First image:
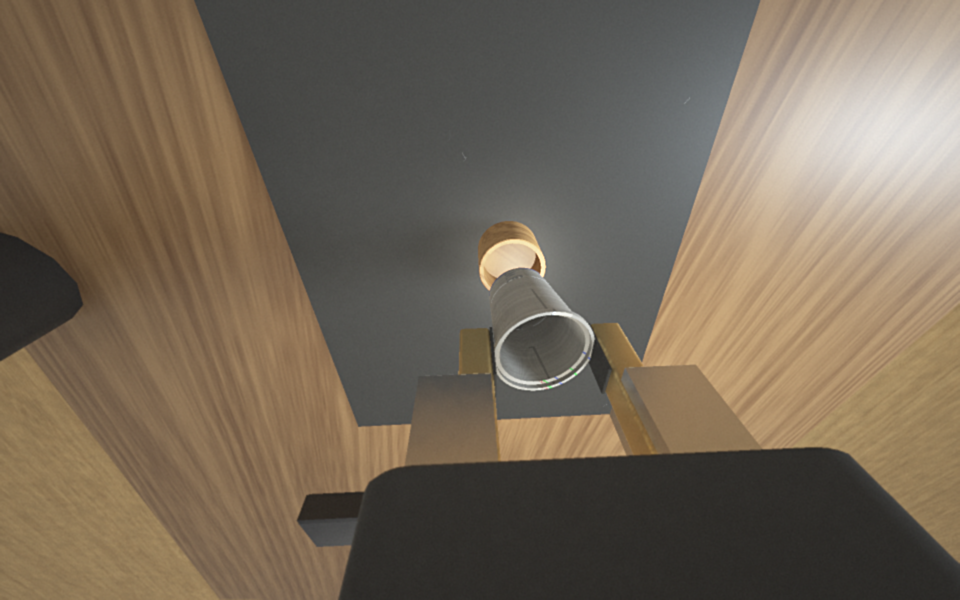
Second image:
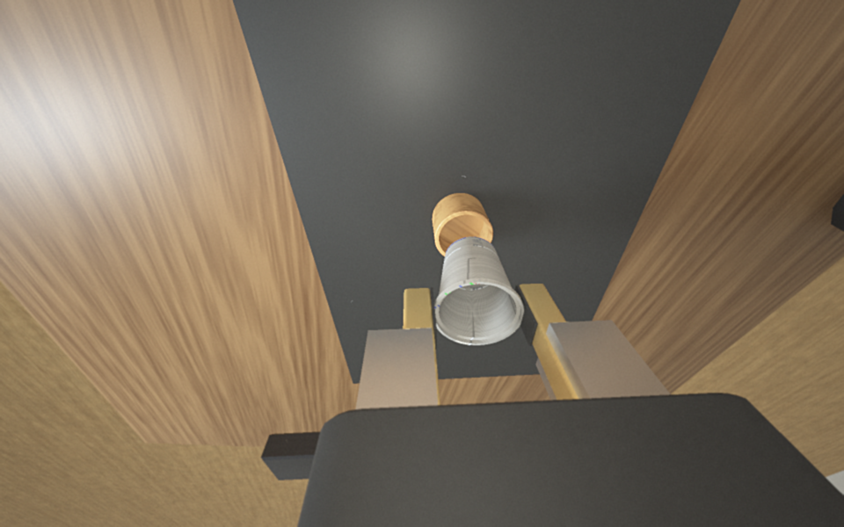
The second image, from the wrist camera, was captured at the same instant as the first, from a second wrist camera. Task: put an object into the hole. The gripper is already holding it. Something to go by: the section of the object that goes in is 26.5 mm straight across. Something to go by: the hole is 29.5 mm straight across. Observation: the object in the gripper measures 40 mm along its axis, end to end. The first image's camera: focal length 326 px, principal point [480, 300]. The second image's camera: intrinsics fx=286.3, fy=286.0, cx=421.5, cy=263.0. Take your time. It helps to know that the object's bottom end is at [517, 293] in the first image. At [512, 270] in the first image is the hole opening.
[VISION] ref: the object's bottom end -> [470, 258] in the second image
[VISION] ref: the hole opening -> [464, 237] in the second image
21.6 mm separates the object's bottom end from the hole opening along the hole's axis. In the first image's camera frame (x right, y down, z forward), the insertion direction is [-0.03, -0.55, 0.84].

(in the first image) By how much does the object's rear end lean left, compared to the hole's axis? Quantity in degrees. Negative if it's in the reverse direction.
-6
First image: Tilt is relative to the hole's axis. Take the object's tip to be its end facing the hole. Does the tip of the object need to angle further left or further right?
Further right
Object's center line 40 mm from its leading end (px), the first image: [544, 353]
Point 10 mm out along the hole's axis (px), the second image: [466, 247]
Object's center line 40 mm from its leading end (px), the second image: [477, 315]
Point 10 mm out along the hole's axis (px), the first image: [514, 280]
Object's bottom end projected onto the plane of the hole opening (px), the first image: [512, 271]
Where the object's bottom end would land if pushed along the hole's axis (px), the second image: [464, 237]
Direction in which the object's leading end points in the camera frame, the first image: [-0.13, -0.54, 0.83]
